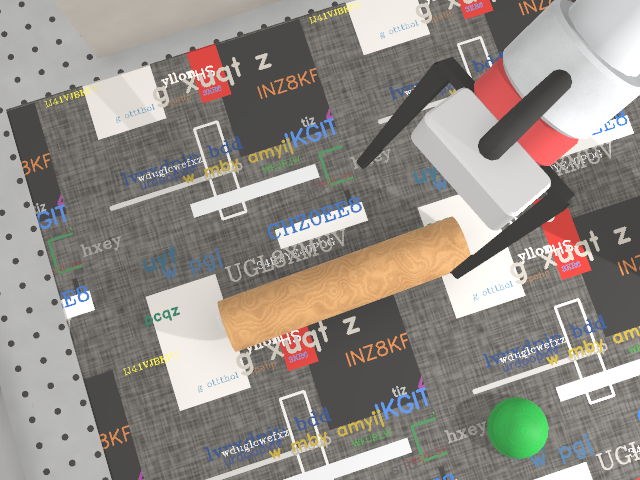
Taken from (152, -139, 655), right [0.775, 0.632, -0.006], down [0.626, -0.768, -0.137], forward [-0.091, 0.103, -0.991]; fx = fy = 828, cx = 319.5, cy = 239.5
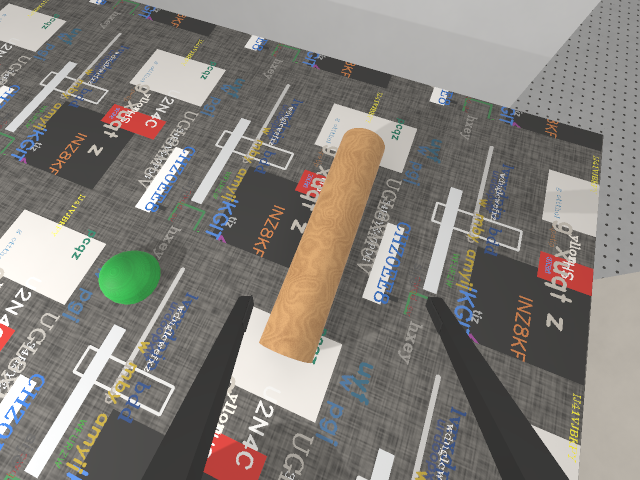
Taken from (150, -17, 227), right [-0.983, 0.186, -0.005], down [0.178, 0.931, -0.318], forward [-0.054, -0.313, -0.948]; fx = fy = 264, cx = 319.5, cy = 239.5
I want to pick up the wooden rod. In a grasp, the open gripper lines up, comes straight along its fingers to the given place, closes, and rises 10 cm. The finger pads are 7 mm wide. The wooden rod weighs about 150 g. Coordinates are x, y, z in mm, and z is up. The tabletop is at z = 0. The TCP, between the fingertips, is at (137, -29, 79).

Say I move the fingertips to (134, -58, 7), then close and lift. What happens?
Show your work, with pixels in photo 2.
Open fingertips: (274, 273) and (387, 274)
Their height above the table: 7 mm
Way in: clear.
The fingers overlap it by 57 mm from their tips.
Width at the pads: 46 mm
Once gripped, the pads press on it about 10° from head-on.
Weight: about 150 g
Center of mass: (329, 234)
The pads can hold that.
Answer: It's held firmly, and lifts cleanly.

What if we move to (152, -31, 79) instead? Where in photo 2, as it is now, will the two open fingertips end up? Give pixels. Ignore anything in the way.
(226, 300) and (400, 302)

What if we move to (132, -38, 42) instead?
(272, 291) and (410, 292)
